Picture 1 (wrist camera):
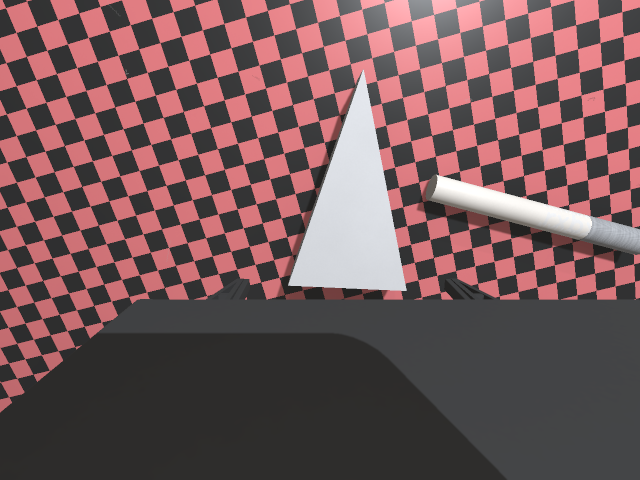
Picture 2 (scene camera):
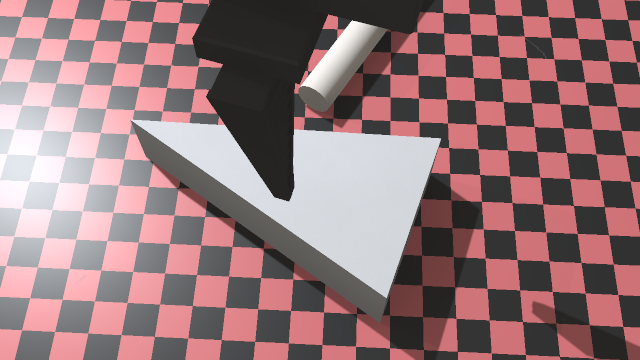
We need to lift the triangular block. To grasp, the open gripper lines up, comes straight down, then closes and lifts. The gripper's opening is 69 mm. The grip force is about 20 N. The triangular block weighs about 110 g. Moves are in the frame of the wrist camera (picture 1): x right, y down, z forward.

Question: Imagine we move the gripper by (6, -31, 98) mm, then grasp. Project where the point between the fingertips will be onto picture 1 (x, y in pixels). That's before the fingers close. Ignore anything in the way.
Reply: (344, 215)

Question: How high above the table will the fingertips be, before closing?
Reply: 6 mm

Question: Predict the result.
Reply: It's held firmly, and lifts cleanly.
